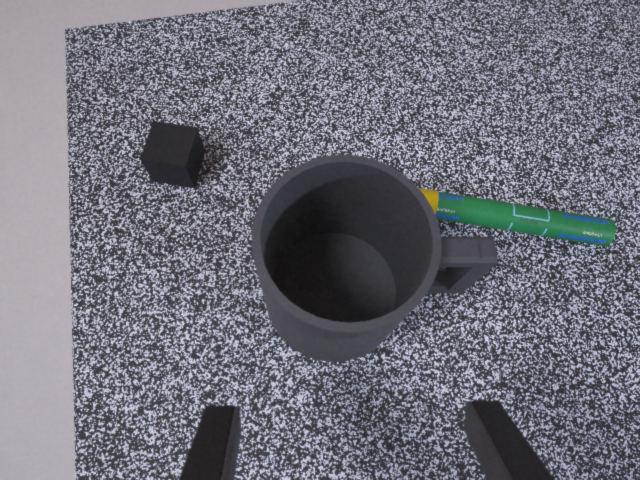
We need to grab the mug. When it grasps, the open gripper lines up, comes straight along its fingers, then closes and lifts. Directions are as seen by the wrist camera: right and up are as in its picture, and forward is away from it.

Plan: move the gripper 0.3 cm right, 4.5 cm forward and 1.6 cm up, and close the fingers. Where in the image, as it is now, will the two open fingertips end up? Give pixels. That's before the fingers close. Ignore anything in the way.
[264, 342] and [439, 339]

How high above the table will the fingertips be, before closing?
5.3 cm

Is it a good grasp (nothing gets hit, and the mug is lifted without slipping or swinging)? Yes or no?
No

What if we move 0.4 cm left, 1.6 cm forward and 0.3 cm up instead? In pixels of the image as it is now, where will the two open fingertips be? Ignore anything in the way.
[237, 393] and [440, 389]
